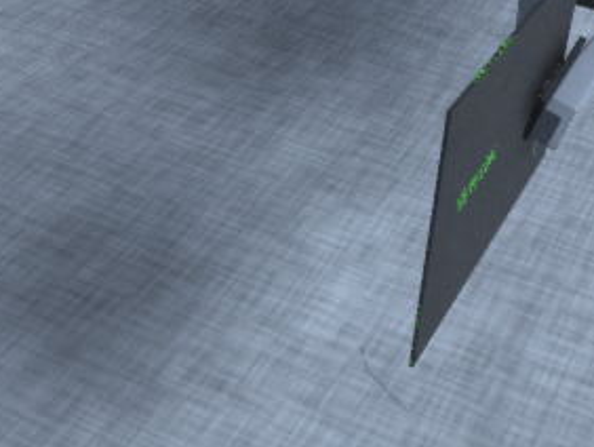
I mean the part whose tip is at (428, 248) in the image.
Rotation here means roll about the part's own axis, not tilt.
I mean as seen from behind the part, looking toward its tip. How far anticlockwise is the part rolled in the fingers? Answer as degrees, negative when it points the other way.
-15
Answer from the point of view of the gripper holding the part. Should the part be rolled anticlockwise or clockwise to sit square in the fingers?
anticlockwise
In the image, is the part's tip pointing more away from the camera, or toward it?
toward
